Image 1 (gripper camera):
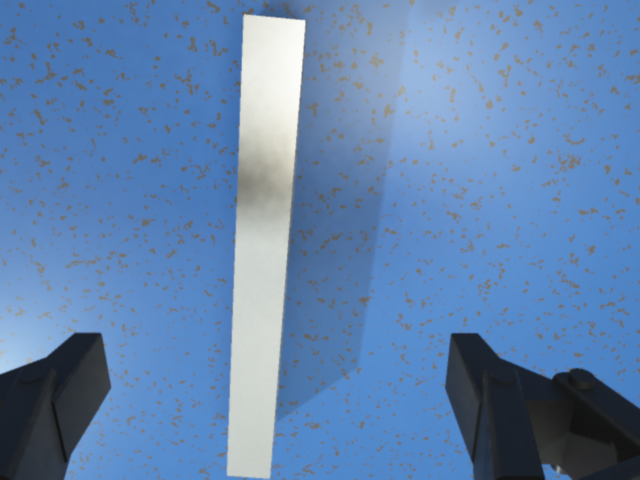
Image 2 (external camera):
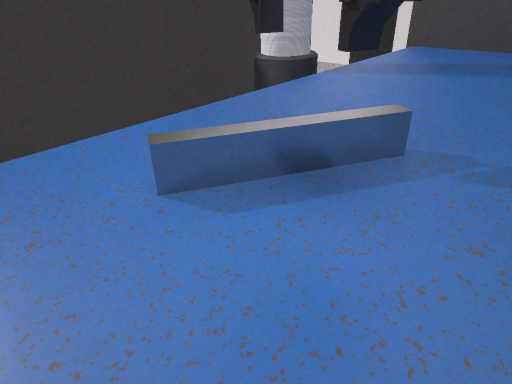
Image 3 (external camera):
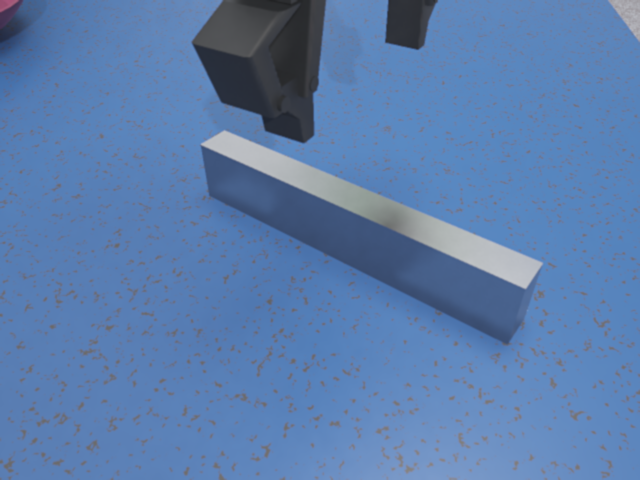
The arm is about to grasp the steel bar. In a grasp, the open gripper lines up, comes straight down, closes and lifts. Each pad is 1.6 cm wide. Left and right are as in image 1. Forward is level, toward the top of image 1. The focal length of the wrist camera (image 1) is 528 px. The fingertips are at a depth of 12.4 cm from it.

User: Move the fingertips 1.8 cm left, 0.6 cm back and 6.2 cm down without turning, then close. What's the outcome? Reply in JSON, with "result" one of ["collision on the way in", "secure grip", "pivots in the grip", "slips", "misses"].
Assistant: {"result": "secure grip"}
